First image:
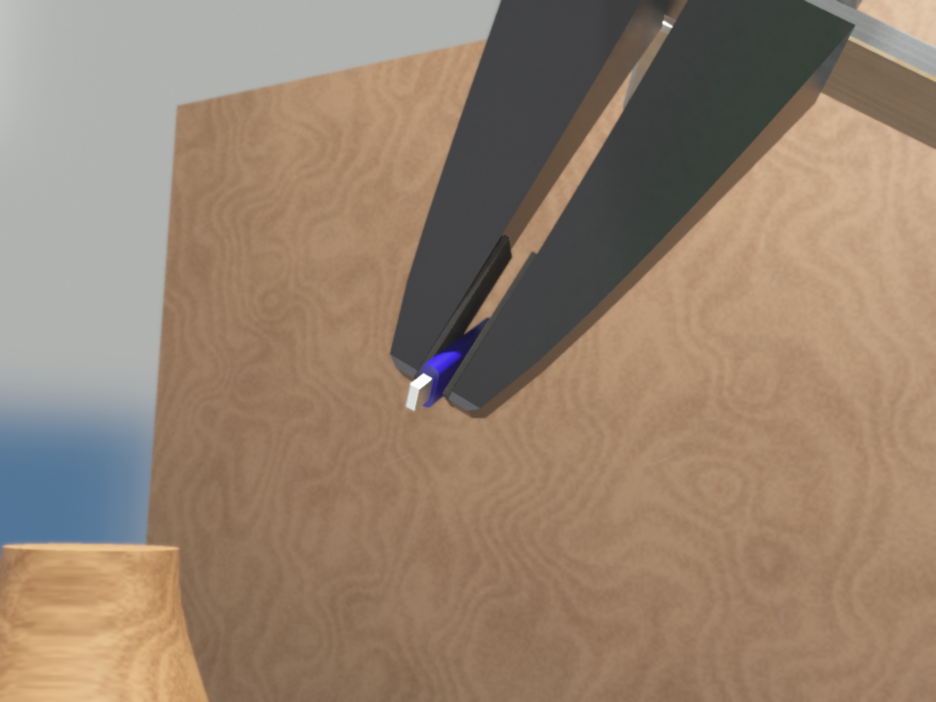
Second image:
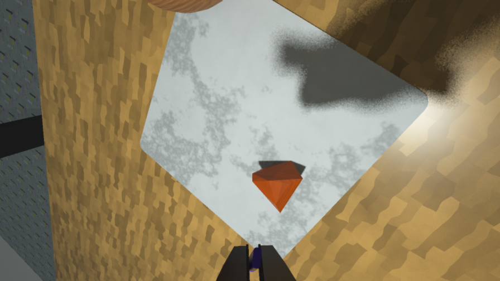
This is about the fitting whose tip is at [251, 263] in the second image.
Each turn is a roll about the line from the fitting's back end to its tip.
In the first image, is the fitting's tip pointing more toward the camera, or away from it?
toward

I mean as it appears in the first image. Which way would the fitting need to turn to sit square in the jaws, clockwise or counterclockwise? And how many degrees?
clockwise, 7.9°
